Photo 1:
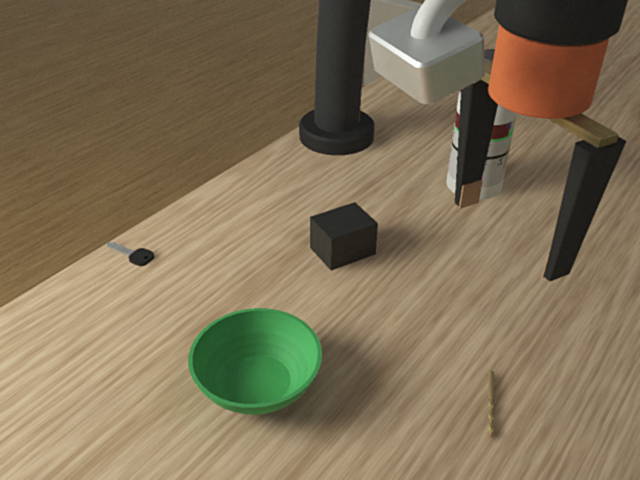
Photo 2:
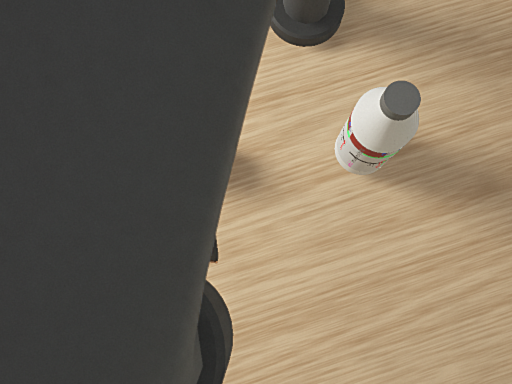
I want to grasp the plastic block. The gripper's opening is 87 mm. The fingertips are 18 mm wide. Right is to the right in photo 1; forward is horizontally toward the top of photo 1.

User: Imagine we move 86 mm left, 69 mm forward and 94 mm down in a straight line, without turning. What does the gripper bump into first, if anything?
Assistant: The plastic block
